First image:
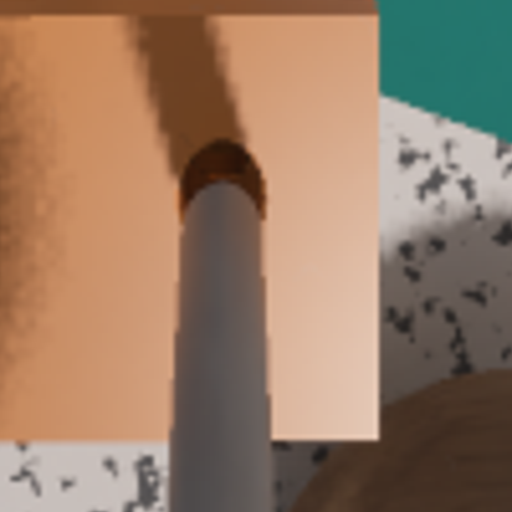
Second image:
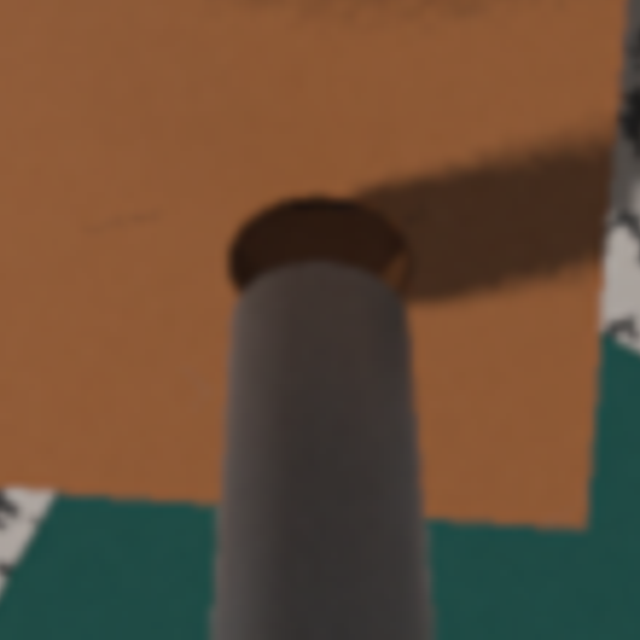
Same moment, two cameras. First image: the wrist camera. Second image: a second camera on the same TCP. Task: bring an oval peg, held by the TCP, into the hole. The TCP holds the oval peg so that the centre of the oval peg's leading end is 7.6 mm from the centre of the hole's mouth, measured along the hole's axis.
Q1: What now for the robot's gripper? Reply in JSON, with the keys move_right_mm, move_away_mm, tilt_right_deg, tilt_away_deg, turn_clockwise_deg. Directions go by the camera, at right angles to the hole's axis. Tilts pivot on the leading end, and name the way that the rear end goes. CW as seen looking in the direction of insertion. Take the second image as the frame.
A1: {"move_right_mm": 0.0, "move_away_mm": 0.1, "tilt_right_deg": 0, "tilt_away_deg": 0, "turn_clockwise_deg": 0}
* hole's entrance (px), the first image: [222, 200]
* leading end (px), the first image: [221, 241]
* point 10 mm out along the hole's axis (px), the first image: [222, 255]
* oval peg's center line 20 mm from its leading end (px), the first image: [221, 371]
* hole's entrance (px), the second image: [320, 264]
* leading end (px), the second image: [320, 327]
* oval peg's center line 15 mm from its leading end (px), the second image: [322, 474]
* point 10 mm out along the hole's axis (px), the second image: [320, 350]
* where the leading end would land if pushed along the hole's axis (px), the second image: [321, 263]
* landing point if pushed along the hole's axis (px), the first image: [221, 200]
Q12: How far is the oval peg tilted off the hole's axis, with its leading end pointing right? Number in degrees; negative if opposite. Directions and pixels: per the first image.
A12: 0
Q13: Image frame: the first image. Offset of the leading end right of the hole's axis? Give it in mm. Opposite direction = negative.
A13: -0.1
